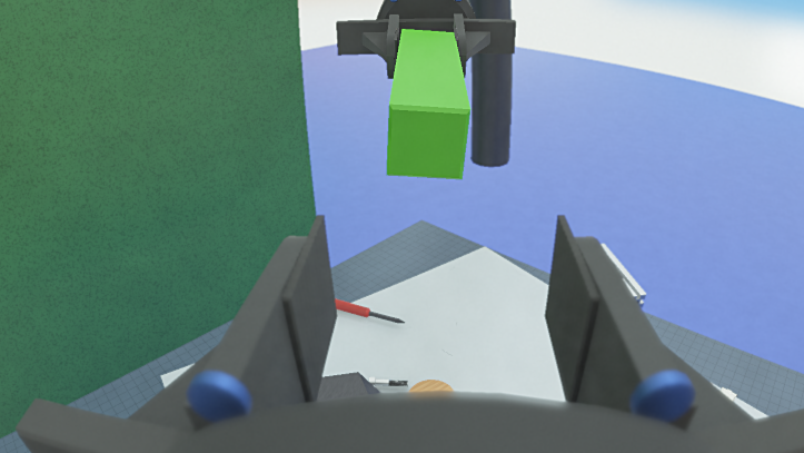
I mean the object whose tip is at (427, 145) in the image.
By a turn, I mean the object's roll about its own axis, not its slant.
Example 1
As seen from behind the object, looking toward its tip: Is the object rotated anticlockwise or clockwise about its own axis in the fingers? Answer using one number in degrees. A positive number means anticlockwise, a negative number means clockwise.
4

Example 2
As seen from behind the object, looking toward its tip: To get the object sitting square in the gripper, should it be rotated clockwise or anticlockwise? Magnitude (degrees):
clockwise, 4°

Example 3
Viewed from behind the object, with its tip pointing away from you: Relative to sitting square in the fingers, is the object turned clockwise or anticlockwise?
anticlockwise

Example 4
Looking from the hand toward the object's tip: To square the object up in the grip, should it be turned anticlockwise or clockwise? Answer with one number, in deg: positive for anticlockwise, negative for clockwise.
-4
